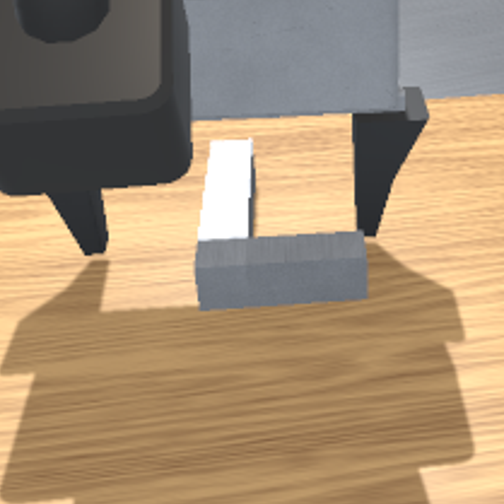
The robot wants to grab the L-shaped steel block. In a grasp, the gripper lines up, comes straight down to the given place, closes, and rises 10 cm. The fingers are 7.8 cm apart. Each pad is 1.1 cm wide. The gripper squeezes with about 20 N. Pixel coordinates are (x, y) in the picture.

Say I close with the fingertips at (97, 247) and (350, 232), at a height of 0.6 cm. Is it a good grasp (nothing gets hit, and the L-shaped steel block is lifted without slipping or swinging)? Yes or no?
Yes
